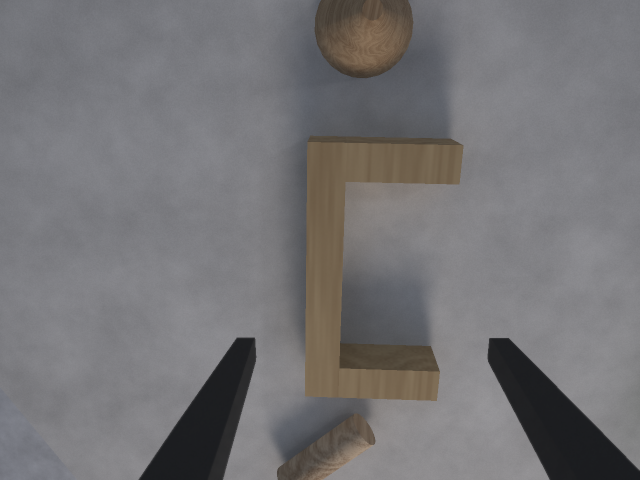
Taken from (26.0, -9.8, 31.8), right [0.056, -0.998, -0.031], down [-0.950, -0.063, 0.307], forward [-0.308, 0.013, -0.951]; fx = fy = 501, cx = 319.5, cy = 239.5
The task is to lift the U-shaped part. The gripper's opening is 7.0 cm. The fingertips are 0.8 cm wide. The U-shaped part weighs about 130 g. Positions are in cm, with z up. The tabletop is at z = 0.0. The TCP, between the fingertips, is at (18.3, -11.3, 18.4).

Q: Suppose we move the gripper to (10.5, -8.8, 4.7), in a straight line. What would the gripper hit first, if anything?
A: Nothing
